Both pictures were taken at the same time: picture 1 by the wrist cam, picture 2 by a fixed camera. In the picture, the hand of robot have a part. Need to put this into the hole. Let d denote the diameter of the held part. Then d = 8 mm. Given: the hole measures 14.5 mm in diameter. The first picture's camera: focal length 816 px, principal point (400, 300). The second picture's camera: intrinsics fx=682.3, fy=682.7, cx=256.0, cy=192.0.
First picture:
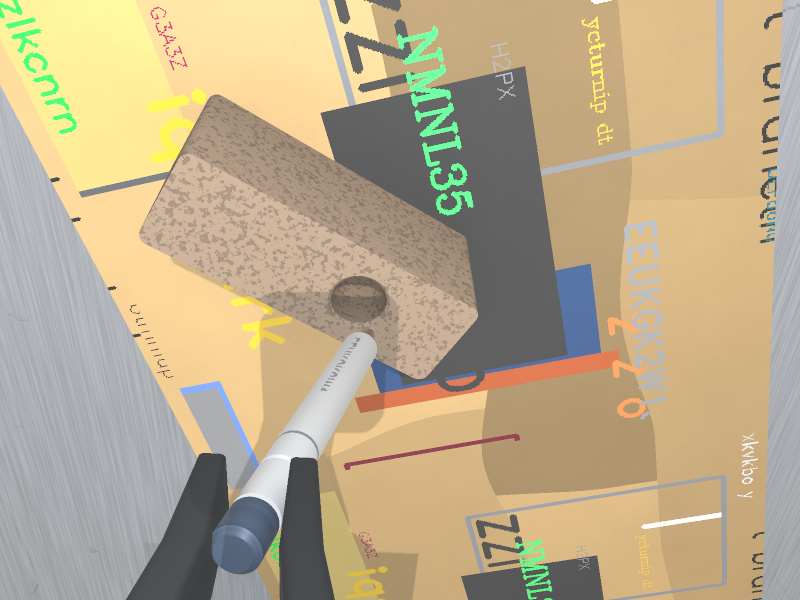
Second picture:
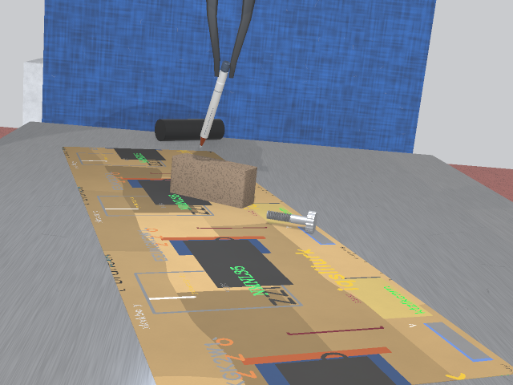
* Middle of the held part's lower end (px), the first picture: (372, 328)
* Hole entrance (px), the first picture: (358, 302)
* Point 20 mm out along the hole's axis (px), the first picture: (356, 350)
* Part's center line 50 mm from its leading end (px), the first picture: (318, 415)
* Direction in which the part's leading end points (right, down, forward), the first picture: [0.17, -0.30, 0.94]
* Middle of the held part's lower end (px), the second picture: (200, 148)
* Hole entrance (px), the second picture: (203, 159)
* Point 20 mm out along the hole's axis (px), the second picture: (204, 139)
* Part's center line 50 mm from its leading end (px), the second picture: (214, 104)
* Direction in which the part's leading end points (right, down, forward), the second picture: [-0.31, 0.82, 0.48]
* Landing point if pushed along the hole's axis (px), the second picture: (199, 158)
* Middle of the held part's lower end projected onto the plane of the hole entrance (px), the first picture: (373, 302)

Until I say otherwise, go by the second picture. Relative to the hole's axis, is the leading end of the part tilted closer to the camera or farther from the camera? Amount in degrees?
Farther, 17°

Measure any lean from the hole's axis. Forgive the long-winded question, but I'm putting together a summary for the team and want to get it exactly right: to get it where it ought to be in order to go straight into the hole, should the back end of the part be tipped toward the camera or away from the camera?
Away

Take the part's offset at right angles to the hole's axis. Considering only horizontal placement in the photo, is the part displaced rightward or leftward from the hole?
It's displaced leftward.

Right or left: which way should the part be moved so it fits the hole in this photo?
right

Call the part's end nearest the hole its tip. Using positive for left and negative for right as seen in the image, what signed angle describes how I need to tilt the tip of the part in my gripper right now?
-11°

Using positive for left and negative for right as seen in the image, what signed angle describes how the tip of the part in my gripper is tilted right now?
11°

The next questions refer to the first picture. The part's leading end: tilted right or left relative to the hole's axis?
Right

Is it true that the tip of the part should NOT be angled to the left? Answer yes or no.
no
